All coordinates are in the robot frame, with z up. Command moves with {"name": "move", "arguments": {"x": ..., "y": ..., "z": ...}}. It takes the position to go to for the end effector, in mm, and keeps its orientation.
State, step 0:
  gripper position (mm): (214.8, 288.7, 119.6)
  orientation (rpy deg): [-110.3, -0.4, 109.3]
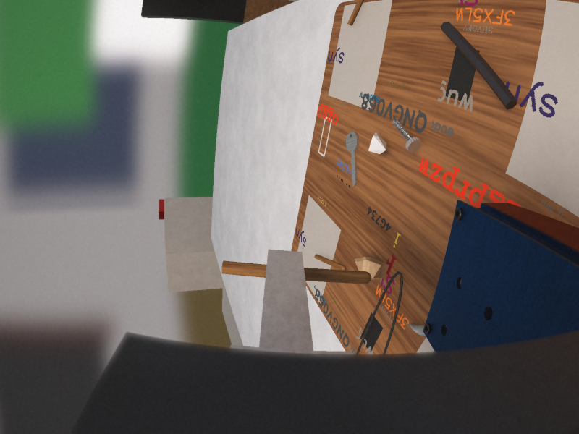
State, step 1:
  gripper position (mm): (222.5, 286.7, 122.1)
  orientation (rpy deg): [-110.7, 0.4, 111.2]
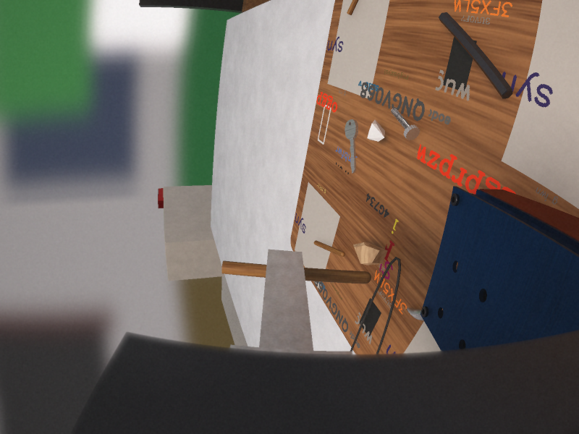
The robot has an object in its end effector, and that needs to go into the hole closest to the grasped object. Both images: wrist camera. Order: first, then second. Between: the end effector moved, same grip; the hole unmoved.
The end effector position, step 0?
(214.8, 288.7, 119.6)

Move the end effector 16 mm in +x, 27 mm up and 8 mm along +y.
{"name": "move", "arguments": {"x": 238.5, "y": 294.7, "z": 149.1}}
